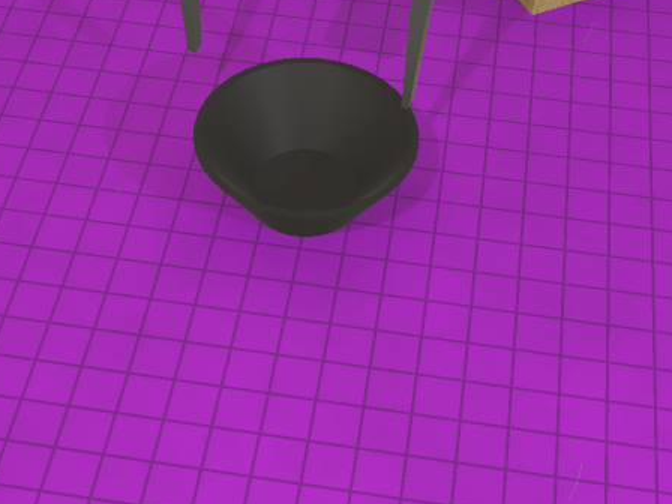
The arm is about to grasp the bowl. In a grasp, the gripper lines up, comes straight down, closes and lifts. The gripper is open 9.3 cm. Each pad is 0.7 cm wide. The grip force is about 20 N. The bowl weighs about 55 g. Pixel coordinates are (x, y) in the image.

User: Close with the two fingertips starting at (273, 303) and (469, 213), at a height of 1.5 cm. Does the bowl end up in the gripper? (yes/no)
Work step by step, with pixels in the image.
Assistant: Way in: clear.
Between the pads: nothing. They close 0.6 cm to the side of it.
Answer: no
